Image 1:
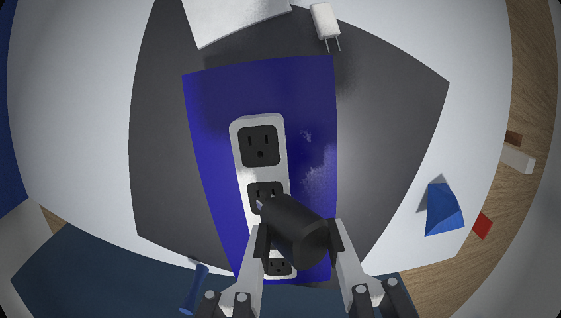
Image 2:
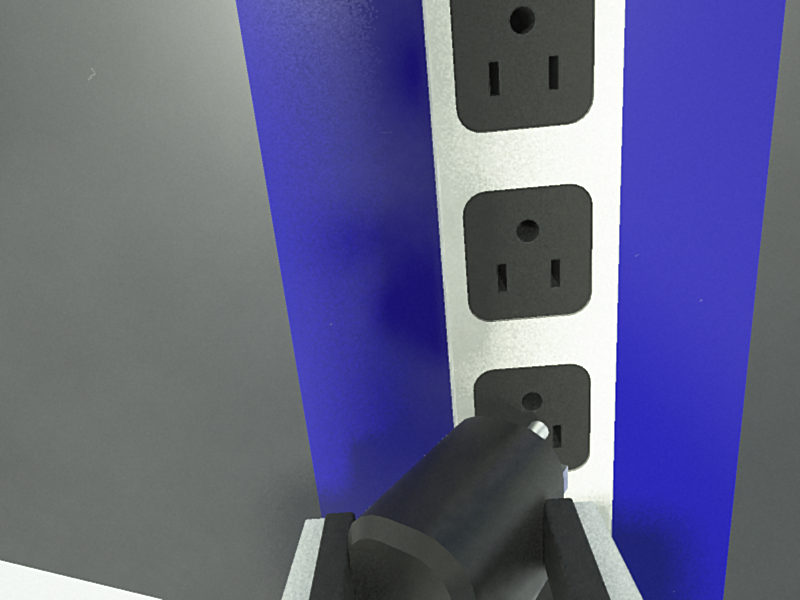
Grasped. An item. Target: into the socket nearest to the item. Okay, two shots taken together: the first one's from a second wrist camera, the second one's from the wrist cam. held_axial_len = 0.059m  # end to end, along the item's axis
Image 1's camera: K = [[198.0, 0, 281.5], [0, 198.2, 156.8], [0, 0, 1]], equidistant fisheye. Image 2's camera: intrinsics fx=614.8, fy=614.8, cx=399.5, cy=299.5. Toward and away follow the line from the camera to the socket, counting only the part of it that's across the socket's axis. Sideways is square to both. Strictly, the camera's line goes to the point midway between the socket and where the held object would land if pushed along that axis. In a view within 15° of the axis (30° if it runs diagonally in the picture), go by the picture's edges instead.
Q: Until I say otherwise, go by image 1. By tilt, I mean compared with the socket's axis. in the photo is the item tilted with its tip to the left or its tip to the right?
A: left

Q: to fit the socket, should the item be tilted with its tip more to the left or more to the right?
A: right

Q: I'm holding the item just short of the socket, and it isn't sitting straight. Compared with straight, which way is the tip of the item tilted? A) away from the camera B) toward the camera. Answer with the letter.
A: A

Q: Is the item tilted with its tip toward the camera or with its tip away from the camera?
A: It's tilted 9° with its tip away from the camera.

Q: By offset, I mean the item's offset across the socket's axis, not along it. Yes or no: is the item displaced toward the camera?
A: Yes
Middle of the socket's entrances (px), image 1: [266, 199]
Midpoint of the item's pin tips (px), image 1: [265, 206]
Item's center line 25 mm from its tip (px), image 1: [282, 221]
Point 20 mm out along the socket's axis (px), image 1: [263, 212]
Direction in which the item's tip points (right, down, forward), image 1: [-0.54, -0.25, 0.80]
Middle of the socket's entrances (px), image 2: [532, 422]
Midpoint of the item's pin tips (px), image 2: [540, 450]
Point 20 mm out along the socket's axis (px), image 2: [548, 467]
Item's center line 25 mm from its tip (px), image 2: [493, 508]
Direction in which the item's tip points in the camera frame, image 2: [0.57, -0.31, 0.76]
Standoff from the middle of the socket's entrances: 11.8 mm
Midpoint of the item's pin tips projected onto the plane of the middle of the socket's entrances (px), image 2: [531, 424]
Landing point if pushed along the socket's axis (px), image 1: [266, 198]

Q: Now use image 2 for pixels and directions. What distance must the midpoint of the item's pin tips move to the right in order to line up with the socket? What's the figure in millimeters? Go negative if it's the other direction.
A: 0.6
